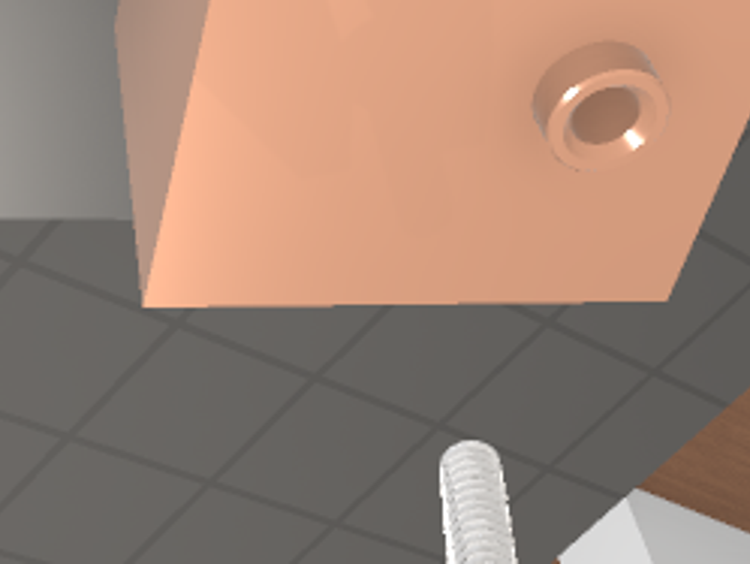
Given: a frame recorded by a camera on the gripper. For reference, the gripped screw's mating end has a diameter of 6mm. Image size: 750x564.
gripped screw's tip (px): [469, 464]
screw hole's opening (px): [610, 124]
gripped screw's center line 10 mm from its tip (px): [479, 544]
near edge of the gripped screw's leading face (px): [460, 440]
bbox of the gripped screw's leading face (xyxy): [439, 438, 499, 489]
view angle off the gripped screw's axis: 41°
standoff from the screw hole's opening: 19.3 mm
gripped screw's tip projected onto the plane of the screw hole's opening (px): [421, 307]
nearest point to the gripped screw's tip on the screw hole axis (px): [685, 266]
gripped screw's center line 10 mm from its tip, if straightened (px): [499, 561]

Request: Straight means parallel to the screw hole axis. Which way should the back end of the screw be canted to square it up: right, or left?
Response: It should be canted right.

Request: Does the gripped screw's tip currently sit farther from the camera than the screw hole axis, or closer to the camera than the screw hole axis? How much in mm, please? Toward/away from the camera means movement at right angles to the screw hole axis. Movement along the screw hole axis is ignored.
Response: 14.4 mm farther

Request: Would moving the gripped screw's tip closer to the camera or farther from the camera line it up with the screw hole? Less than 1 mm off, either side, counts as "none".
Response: closer

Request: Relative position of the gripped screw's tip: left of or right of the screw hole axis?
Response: left

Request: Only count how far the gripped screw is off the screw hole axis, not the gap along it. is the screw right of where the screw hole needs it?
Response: no

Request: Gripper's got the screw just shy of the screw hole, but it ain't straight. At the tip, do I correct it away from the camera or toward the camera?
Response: Toward

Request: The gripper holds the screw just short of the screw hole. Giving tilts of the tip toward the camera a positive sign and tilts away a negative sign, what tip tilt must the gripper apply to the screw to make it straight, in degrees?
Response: +17°
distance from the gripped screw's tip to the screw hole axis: 29.1 mm
